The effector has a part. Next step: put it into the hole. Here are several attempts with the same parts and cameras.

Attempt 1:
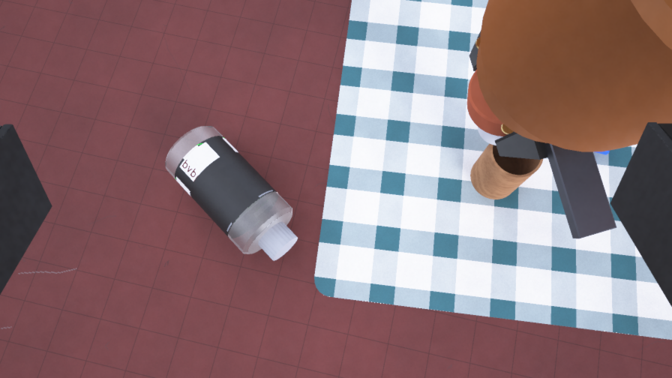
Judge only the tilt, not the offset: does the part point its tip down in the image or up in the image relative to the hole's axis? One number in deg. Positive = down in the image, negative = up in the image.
2
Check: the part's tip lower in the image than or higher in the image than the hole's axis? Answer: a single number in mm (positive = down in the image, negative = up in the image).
-13
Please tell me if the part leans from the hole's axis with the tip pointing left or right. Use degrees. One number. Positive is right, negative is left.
11

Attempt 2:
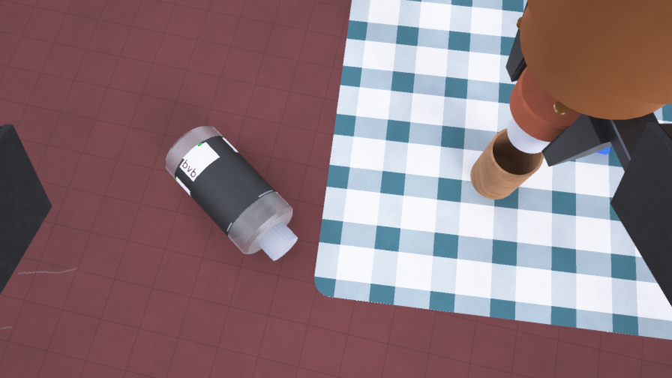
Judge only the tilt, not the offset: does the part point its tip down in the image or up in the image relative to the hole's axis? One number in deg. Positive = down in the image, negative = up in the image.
3
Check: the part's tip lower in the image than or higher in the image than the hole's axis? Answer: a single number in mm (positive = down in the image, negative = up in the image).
-3
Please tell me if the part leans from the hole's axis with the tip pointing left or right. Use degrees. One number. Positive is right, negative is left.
1
